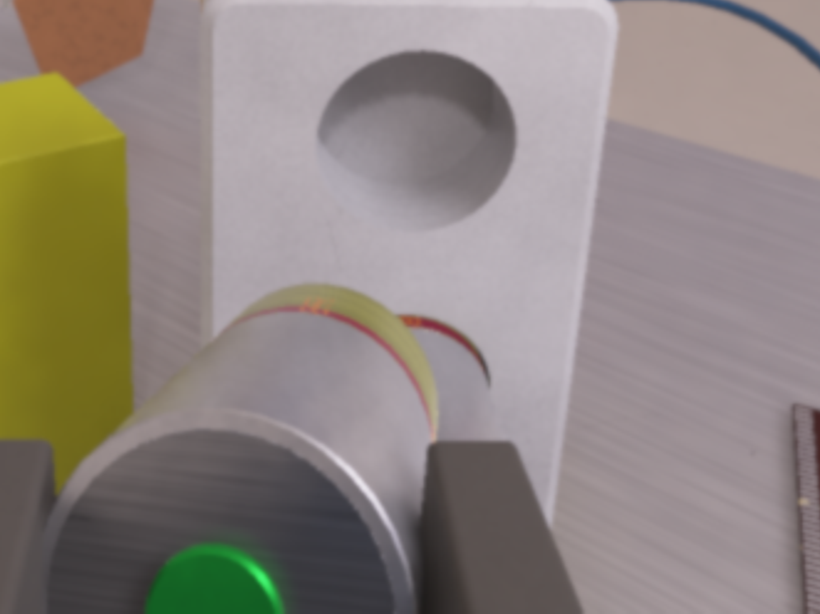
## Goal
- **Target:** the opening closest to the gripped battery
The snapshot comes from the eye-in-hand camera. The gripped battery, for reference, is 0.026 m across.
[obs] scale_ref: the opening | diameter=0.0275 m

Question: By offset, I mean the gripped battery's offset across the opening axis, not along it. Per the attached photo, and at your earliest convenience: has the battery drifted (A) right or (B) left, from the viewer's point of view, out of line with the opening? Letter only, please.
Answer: B

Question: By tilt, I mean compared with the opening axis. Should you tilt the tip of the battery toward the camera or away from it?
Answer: toward

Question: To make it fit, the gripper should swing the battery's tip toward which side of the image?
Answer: Left

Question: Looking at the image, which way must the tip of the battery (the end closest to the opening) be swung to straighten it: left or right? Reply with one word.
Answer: left

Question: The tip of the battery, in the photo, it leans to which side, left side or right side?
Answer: right

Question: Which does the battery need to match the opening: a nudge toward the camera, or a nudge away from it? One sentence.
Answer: It needs a nudge toward the camera.
